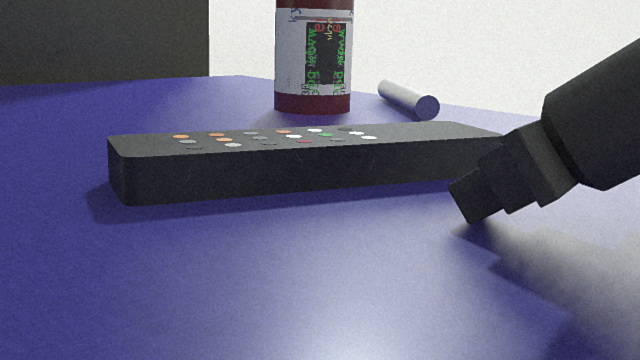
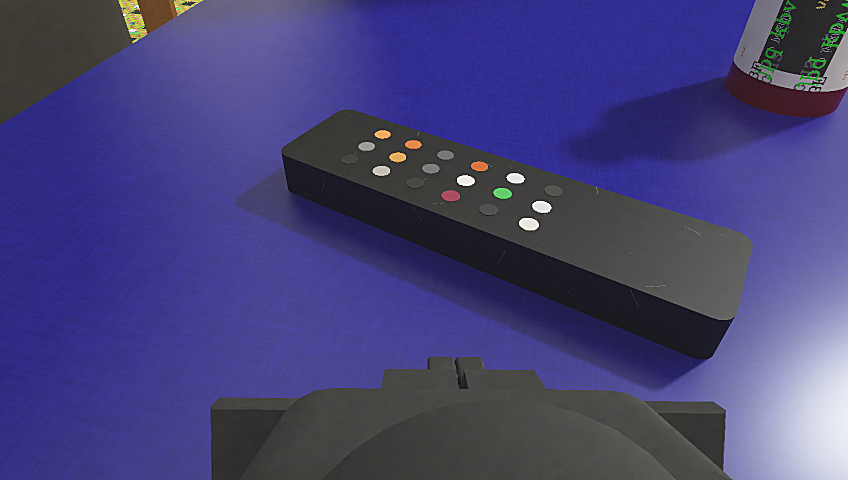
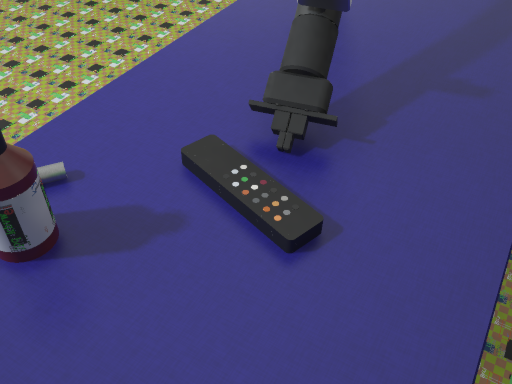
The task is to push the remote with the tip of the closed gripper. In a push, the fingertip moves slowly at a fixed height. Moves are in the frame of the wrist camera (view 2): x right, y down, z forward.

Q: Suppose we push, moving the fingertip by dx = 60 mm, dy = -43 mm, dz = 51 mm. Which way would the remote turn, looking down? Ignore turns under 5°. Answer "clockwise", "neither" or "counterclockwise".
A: counterclockwise
